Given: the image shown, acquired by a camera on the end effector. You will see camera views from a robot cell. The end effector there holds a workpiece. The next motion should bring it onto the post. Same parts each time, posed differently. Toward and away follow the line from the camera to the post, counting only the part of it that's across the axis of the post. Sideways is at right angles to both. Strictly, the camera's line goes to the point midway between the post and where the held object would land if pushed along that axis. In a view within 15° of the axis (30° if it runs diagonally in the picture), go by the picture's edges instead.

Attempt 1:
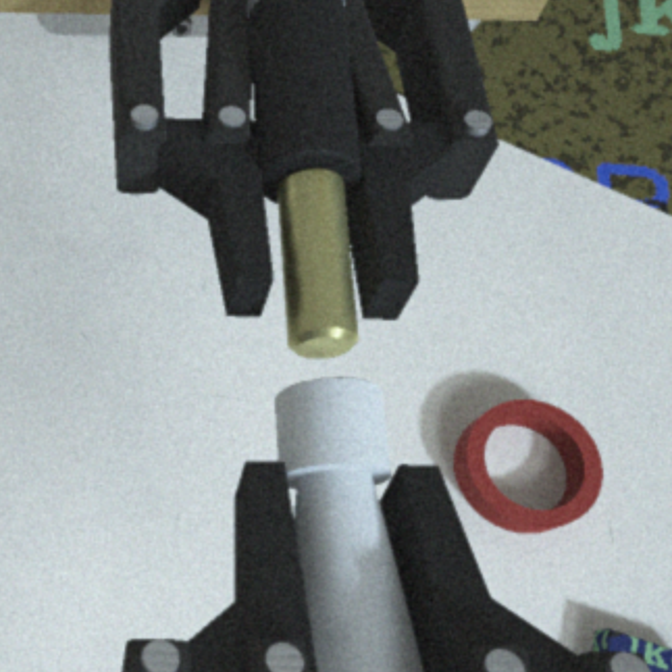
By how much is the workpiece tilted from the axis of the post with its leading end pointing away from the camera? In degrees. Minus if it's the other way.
0

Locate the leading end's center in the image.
[327, 395]

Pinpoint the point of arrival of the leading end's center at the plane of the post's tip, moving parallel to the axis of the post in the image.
[323, 348]

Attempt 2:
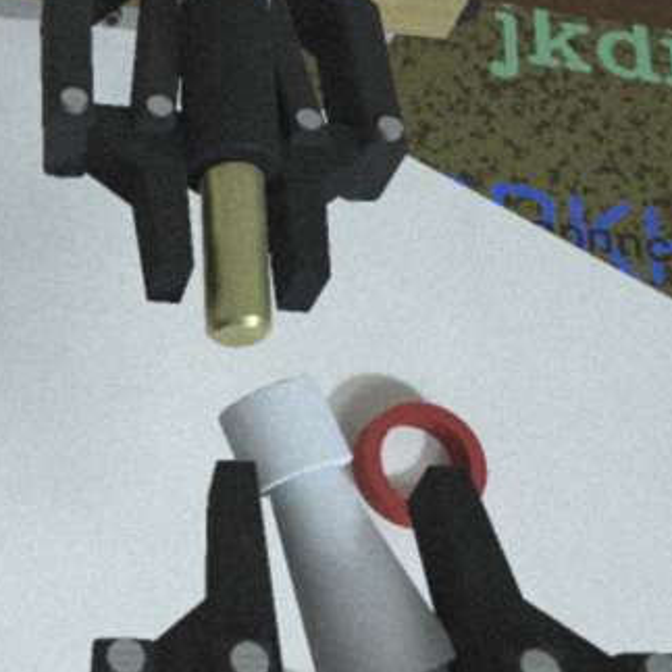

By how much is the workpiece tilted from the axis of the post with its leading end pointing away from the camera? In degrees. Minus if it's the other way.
-7

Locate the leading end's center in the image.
[265, 398]

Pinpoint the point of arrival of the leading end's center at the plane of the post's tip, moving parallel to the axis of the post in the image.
[261, 328]

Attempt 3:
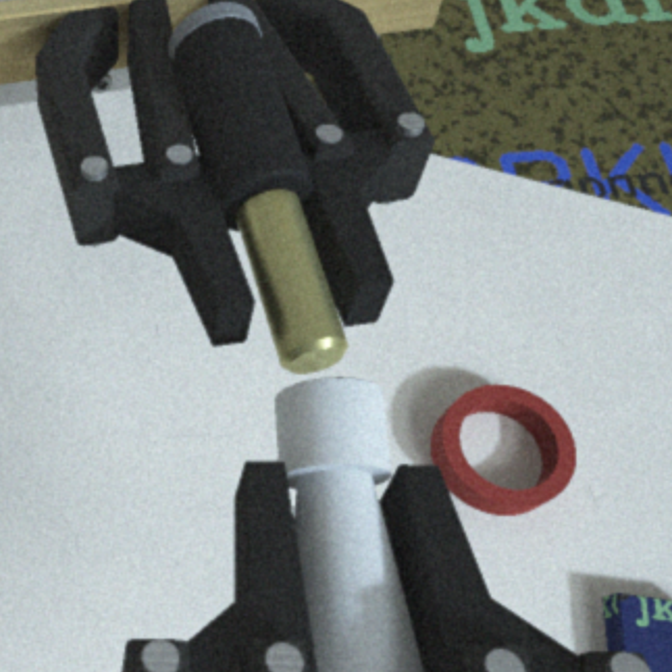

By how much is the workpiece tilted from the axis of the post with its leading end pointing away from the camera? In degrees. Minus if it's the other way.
0

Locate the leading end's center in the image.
[327, 395]

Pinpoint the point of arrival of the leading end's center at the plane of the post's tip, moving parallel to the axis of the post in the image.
[316, 360]

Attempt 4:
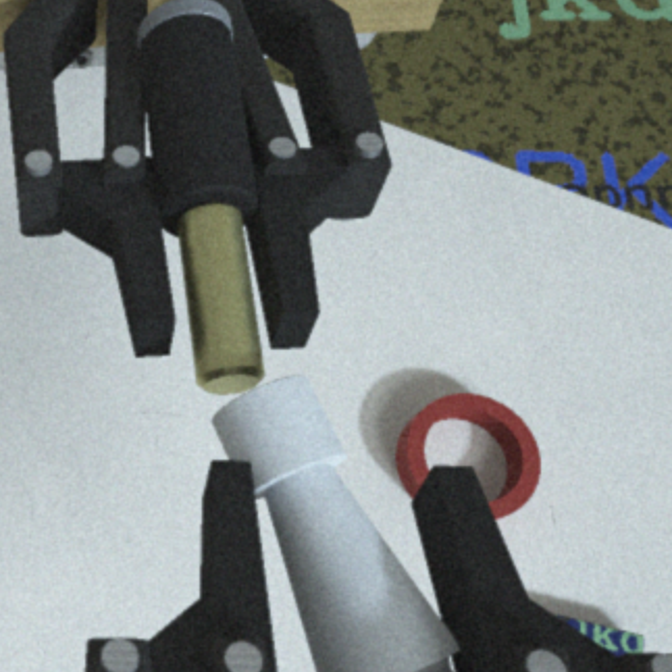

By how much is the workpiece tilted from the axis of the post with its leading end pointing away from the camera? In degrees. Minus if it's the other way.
-4

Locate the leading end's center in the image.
[258, 399]

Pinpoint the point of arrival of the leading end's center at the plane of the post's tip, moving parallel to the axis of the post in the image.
[255, 379]

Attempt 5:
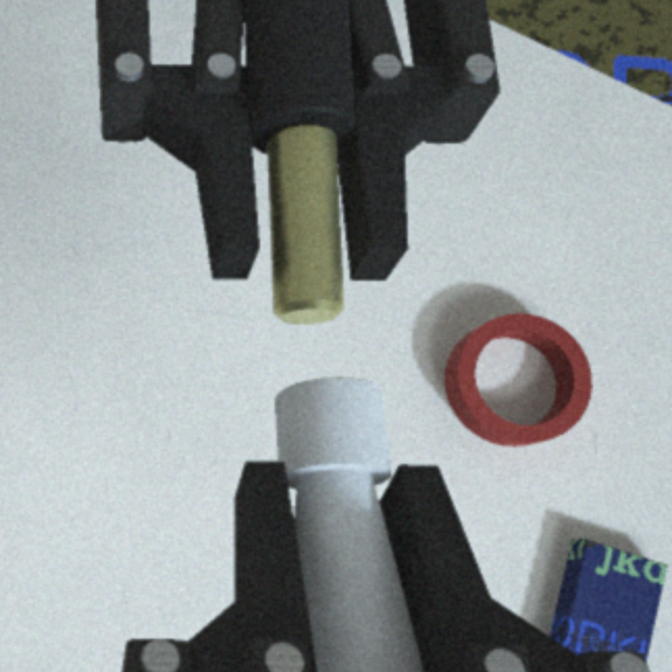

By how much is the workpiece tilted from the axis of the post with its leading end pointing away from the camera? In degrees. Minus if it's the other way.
+9

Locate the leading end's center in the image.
[327, 395]

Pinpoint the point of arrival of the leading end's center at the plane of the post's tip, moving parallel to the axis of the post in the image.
[323, 318]

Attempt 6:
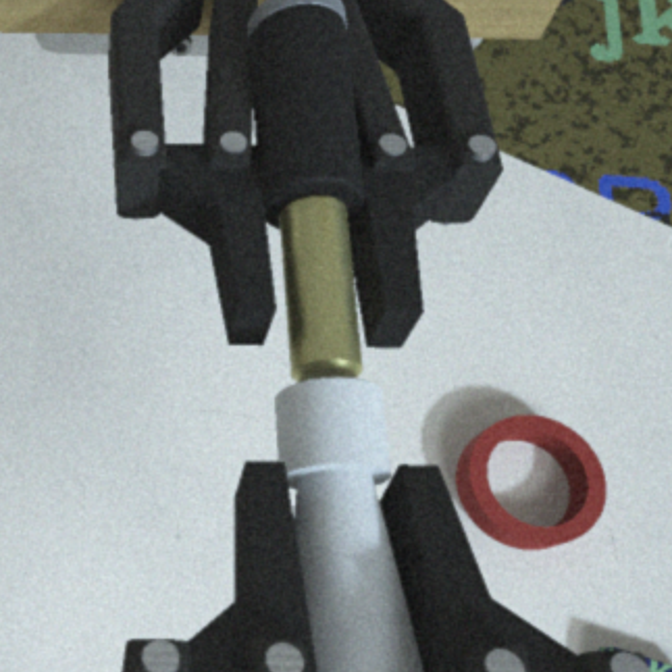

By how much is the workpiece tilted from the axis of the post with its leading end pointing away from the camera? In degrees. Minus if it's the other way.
0

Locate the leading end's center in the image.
[327, 395]

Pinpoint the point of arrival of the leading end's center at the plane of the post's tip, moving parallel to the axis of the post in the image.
[325, 379]

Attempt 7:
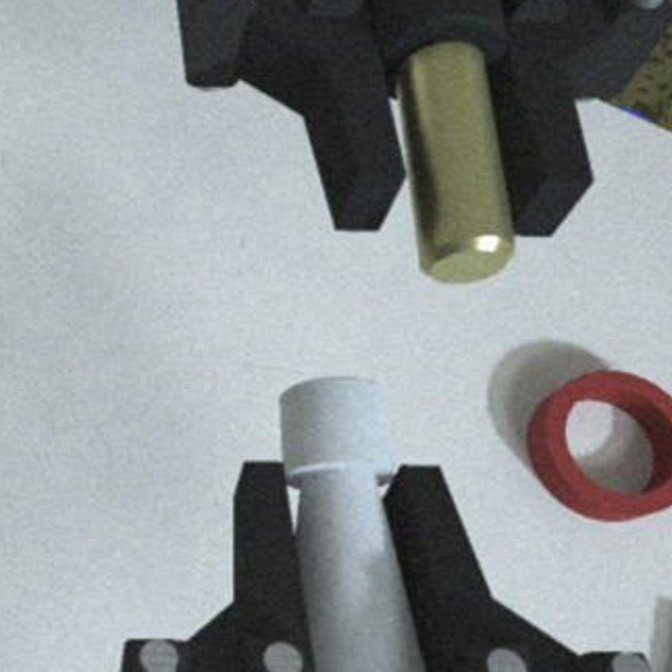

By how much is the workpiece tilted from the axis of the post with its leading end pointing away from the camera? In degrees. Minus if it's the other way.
+2

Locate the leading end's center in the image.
[332, 396]

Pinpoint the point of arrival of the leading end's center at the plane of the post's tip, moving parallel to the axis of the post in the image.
[329, 367]

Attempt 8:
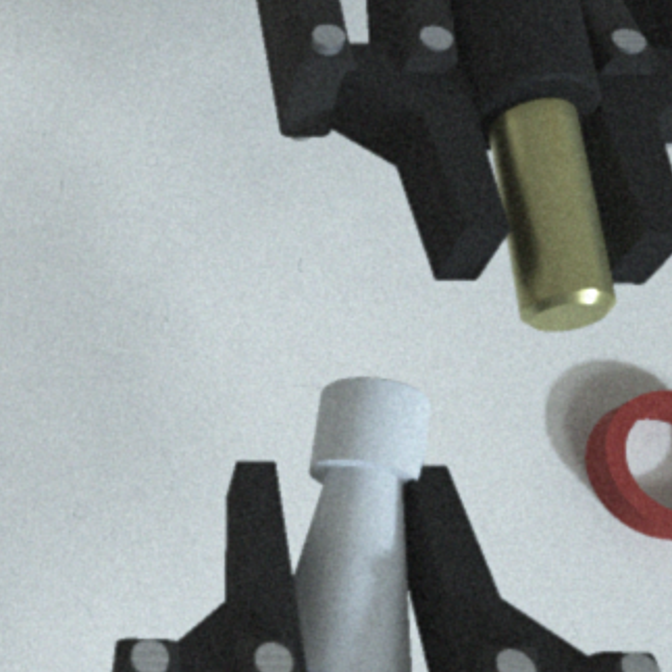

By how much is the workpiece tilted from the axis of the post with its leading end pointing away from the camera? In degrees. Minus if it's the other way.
+6

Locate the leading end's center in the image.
[374, 398]

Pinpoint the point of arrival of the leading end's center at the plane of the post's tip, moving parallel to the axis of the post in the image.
[373, 387]
